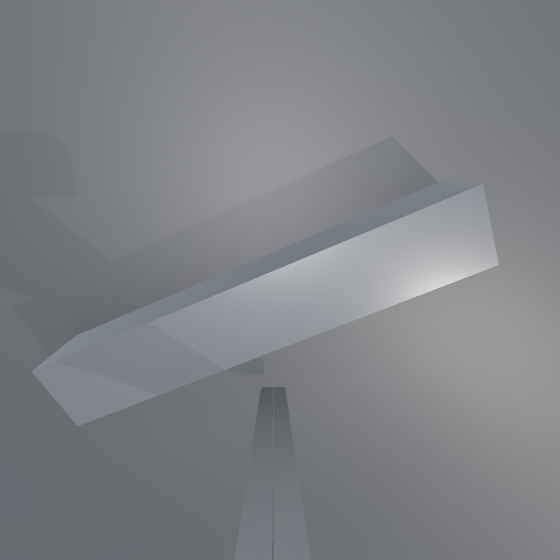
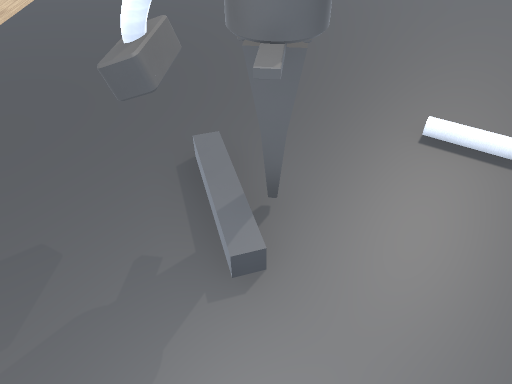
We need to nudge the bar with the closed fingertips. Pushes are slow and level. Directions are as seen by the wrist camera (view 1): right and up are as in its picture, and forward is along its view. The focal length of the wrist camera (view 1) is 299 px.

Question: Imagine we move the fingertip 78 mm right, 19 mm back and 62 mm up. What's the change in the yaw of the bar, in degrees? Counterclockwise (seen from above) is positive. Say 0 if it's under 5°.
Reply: 0

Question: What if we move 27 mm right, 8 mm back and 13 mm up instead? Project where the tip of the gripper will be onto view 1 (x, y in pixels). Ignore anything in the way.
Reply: (351, 364)

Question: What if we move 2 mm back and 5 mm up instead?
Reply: (272, 381)
